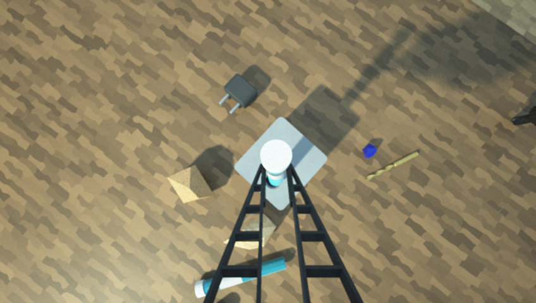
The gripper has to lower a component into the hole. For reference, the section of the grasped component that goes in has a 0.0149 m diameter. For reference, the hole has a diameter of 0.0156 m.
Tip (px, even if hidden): [276, 178]
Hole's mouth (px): [273, 180]
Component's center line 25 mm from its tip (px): [276, 175]
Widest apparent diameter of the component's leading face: 13 px
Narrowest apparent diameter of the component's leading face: 13 px
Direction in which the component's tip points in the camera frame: [0.03, 0.24, 0.97]

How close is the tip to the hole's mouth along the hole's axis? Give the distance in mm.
Hard to tell when looking along the axis: probably 0 to 16 mm. A side view would help.
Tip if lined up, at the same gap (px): [273, 180]
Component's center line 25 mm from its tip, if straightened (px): [276, 179]
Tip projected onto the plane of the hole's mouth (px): [275, 178]

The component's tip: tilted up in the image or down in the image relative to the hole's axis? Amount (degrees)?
9 degrees down

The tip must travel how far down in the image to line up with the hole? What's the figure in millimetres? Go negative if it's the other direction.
1.8

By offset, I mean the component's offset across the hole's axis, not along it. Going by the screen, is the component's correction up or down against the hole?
The correction is down on the screen.

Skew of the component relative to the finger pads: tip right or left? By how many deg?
2 degrees right

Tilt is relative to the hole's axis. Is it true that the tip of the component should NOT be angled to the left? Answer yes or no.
no

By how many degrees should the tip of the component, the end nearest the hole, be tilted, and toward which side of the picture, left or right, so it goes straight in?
2° to the left
